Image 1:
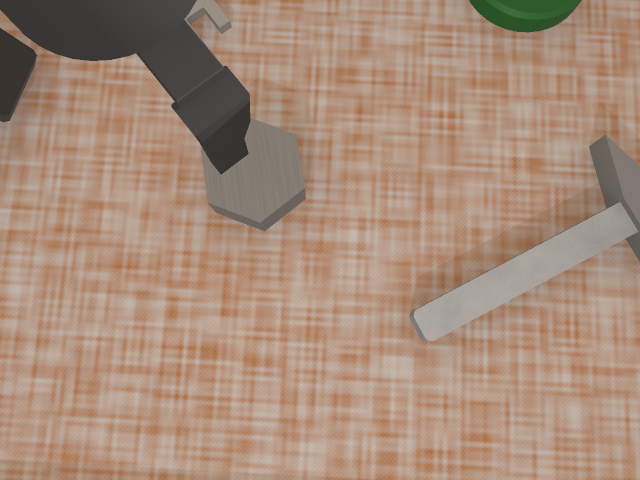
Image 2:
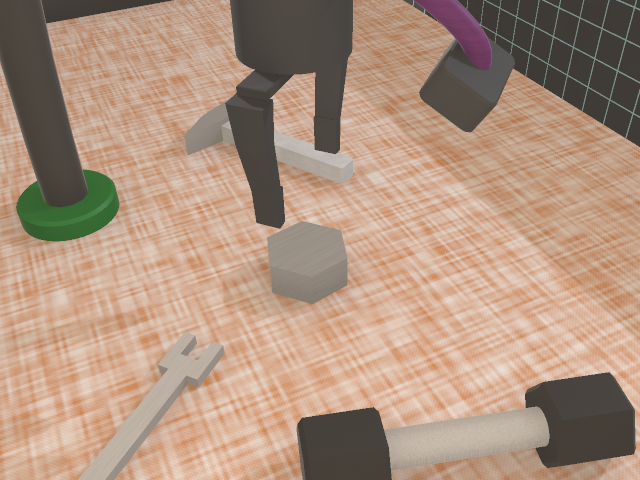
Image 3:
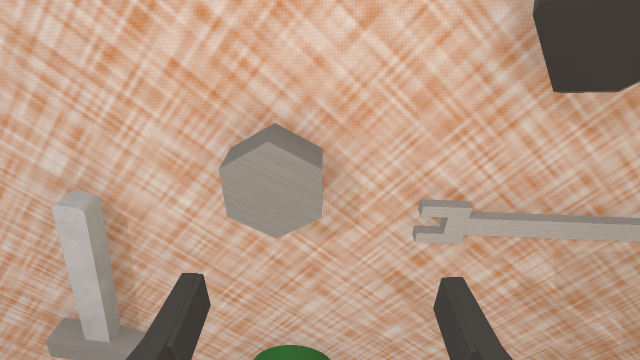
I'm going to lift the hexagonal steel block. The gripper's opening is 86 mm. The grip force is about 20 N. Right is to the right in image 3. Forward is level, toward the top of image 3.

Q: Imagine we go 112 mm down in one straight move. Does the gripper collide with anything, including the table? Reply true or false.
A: true
